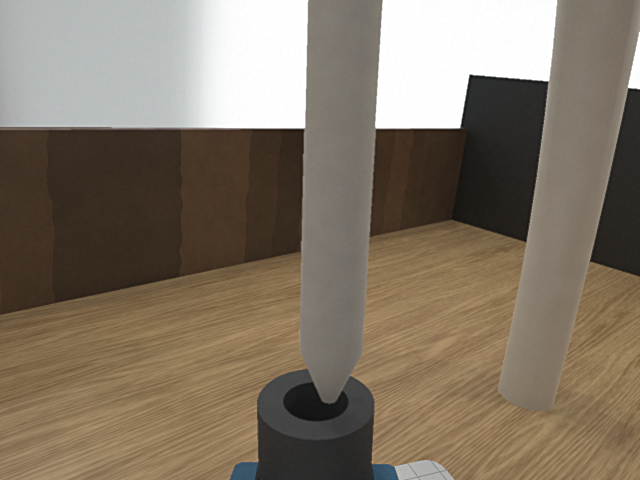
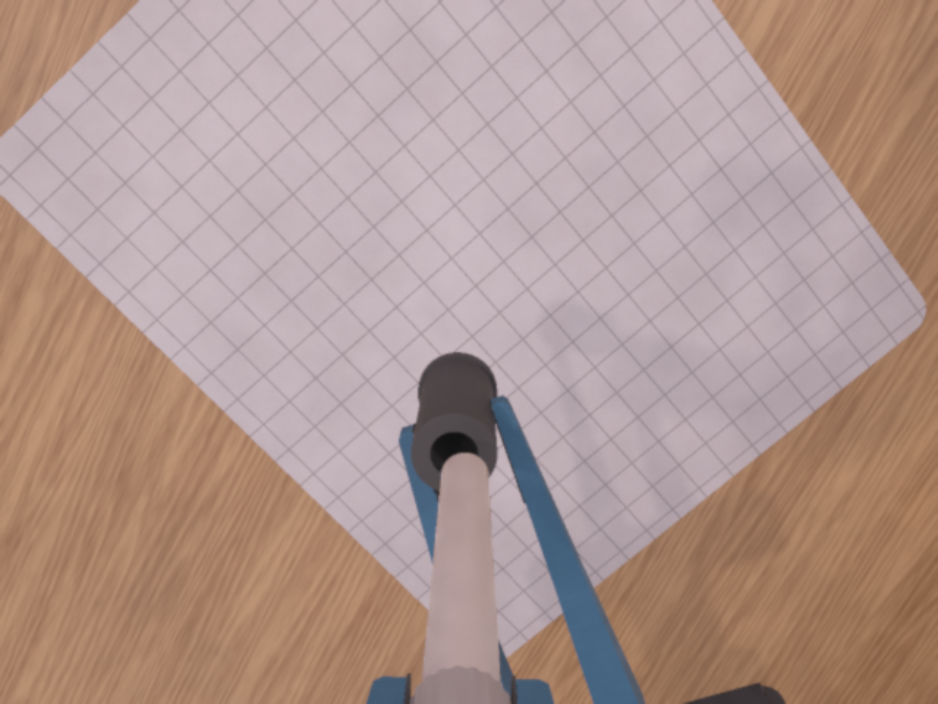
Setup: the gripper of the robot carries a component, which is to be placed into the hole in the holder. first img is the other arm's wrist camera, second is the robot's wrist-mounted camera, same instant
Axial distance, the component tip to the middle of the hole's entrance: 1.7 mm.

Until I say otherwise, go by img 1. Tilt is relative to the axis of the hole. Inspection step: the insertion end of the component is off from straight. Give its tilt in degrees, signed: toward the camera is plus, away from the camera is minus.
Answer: 2°
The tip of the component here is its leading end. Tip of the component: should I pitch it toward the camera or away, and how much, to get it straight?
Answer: Away, 2°
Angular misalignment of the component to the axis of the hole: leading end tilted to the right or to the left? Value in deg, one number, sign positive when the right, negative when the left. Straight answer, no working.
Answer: -1
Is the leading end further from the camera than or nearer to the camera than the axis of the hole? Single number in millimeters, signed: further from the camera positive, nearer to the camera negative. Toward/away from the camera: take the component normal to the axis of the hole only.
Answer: -1.8
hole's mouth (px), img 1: (315, 400)
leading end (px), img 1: (328, 398)
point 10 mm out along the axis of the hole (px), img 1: (316, 357)
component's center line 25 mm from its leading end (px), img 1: (333, 279)
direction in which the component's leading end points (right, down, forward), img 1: [-0.03, 0.96, 0.27]
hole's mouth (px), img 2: (454, 454)
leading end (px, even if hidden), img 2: (465, 459)
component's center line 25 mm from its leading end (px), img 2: (464, 498)
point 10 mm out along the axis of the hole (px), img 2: (453, 469)
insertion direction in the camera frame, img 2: [0.00, -0.28, 0.96]
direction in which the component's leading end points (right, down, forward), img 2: [0.00, -0.23, 0.97]
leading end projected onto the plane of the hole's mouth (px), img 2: (465, 457)
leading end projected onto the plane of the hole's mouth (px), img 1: (328, 406)
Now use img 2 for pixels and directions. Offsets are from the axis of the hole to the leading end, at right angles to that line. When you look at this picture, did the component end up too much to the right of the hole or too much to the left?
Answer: right
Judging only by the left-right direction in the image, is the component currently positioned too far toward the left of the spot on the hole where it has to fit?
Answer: No
